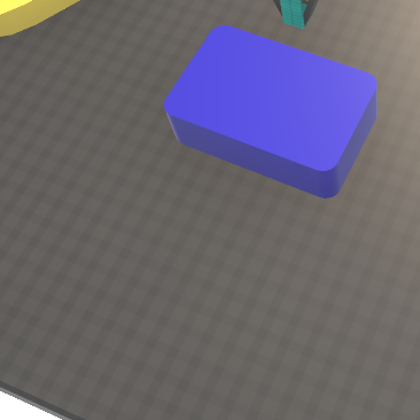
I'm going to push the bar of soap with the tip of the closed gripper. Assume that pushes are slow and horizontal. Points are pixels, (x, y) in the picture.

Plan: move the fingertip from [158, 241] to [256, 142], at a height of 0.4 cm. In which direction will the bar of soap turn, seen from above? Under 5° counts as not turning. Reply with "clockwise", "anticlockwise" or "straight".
straight
